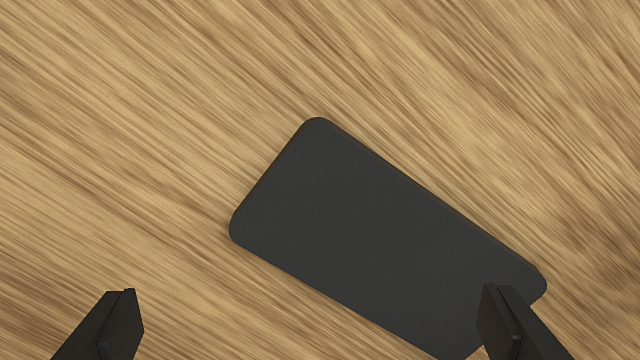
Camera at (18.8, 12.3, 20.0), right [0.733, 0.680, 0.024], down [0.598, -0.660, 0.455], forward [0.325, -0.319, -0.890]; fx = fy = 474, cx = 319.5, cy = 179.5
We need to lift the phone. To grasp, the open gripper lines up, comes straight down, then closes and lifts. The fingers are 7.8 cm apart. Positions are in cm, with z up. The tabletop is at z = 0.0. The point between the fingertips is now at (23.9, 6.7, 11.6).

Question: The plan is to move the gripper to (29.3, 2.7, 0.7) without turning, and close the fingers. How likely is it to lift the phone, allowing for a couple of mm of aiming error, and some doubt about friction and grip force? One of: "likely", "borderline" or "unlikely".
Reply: unlikely

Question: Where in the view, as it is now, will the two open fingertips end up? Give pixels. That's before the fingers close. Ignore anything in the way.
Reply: (255, 259) and (412, 257)
